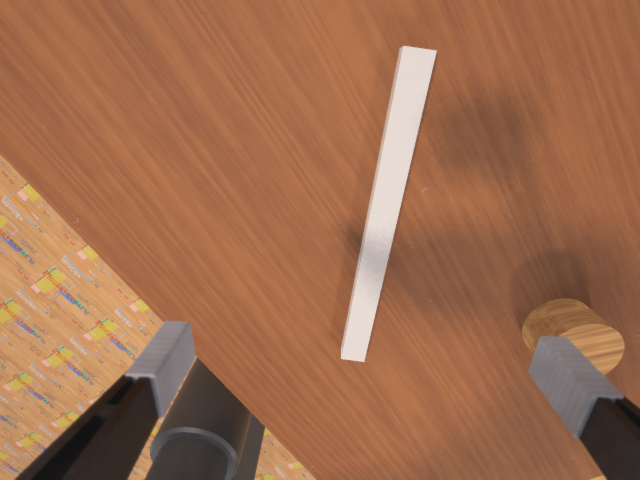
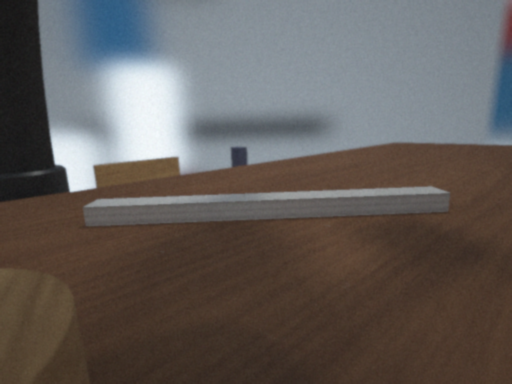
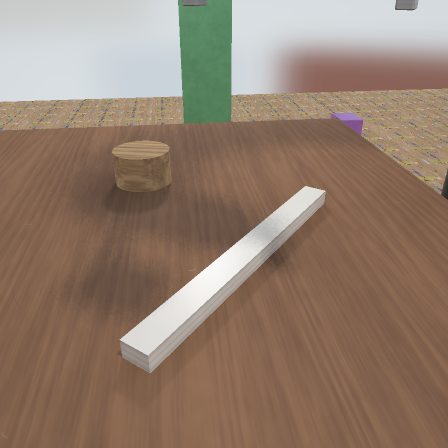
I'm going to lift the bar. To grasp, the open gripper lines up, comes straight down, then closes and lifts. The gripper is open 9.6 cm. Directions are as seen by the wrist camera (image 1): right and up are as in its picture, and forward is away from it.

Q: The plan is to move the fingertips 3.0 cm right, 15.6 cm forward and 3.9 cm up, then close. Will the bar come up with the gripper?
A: Yes

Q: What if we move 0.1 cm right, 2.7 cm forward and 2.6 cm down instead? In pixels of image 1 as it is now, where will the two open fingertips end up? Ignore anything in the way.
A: (222, 388) and (487, 400)

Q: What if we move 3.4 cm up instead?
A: (193, 222) and (532, 234)
